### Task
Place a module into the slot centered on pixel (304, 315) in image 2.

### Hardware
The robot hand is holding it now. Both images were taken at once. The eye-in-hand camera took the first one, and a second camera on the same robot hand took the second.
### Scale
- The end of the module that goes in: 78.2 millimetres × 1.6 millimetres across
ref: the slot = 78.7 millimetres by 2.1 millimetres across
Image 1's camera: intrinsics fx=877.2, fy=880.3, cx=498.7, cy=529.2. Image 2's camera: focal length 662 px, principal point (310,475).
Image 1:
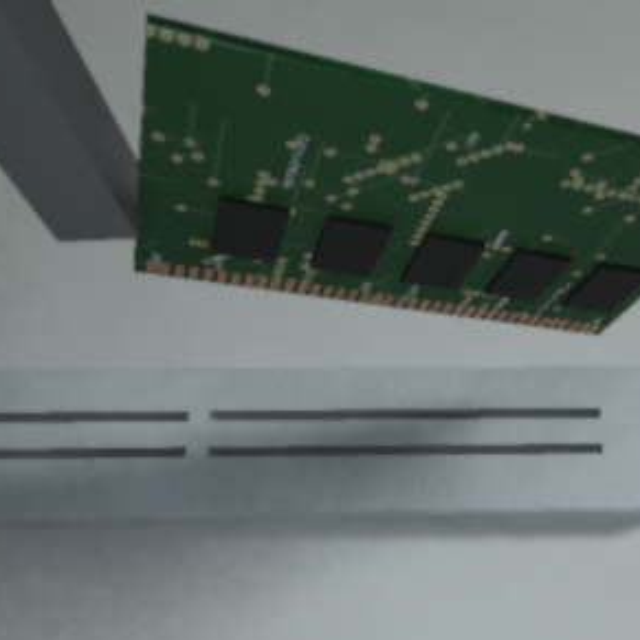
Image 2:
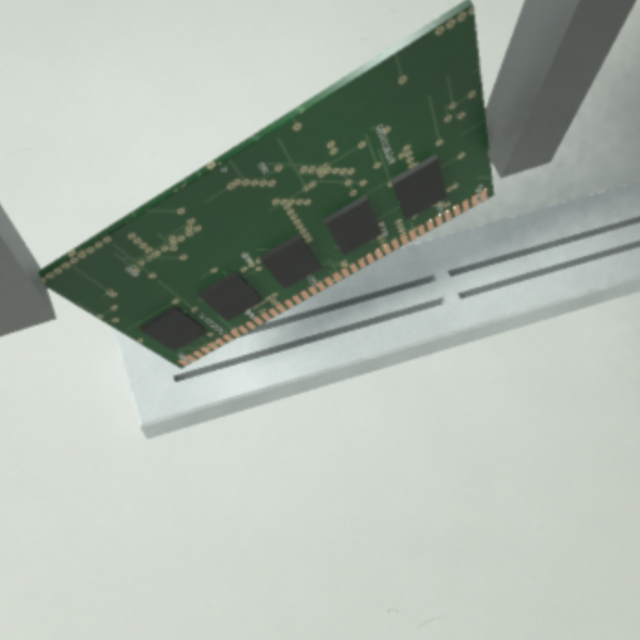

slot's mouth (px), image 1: (406,450)
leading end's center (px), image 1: (390,303)
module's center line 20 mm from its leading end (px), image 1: (429,238)
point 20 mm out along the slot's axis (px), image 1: (398,414)
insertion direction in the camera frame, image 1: [-0.03, 0.23, 0.97]
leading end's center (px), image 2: (327,285)
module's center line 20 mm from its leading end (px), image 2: (296,241)
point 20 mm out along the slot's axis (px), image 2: (305,272)
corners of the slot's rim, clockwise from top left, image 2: (169,350), (430,275), (433,282), (171,356)
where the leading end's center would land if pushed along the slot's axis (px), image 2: (321,357)
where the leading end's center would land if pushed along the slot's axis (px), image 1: (405,385)
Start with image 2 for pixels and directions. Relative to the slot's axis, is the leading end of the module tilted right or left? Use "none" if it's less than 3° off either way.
right
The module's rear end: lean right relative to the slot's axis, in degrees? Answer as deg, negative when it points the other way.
-19
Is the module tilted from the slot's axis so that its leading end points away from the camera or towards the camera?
away
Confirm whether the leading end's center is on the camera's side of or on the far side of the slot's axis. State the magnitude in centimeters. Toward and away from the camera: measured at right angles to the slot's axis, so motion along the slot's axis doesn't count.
1.28 cm to the camera's side
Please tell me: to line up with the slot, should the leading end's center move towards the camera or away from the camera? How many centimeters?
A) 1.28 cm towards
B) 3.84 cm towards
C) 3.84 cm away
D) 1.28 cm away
D
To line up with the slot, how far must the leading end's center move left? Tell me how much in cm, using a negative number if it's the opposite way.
0.52
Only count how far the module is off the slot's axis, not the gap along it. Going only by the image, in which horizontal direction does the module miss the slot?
Rightward
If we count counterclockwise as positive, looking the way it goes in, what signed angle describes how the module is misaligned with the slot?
3°
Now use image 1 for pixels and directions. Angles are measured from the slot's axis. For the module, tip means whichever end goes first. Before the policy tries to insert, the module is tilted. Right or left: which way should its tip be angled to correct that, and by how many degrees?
Right, 21 degrees
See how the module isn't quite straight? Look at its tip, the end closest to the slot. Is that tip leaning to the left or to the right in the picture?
Left
